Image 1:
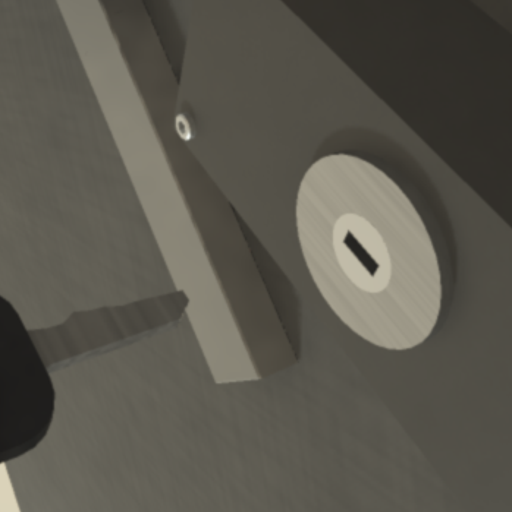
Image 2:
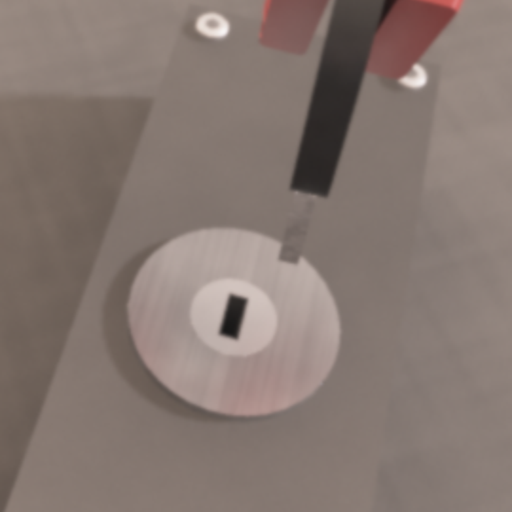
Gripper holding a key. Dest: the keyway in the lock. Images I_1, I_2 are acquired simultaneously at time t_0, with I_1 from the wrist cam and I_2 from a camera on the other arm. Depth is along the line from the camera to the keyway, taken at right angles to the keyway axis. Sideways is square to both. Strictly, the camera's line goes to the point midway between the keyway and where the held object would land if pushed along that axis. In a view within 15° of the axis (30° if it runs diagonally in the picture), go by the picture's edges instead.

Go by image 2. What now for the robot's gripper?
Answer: Tilt the key's rear end 5° to the right, pivoting on its tip. Shift the key 3.6 mm to the left and 5.0 mm away from the viewer. Then slide it straight in.
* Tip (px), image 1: [184, 299]
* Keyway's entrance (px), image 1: [360, 253]
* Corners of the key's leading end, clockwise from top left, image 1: [182, 289], [189, 300], [186, 309], [179, 299]
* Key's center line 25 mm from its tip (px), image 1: [30, 352]
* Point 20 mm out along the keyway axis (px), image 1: [250, 299]
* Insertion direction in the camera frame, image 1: [0.90, -0.33, 0.27]
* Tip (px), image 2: [289, 255]
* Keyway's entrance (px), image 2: [233, 316]
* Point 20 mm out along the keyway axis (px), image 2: [261, 245]
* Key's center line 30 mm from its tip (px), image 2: [334, 85]
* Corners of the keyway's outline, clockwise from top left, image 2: [229, 292], [248, 298], [238, 340], [217, 334]
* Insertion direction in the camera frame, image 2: [-0.01, 0.53, 0.85]
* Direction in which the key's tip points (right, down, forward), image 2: [0.08, 0.55, 0.83]
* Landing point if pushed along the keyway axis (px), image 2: [245, 353]
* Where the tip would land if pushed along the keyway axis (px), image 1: [334, 239]
